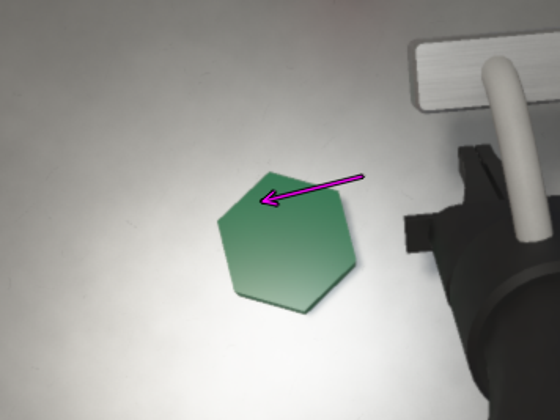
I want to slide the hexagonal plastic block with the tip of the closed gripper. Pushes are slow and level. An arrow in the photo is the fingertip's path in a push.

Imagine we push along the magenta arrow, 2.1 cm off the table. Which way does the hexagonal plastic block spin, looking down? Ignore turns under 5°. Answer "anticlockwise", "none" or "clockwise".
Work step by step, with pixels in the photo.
The push goes from [362, 176] to [263, 201].
In the photo, it goes mostly left.
The center of mass is at [287, 244].
The push's line passes above the center of mass.
Pushing left, above the center of mass, turns it counterclockwise.
Answer: anticlockwise
